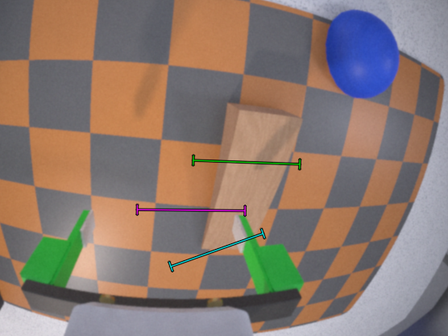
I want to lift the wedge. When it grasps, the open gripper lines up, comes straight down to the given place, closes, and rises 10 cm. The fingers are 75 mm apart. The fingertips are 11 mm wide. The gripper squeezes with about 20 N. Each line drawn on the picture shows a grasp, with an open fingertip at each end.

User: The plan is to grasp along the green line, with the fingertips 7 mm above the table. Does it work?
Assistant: Yes.
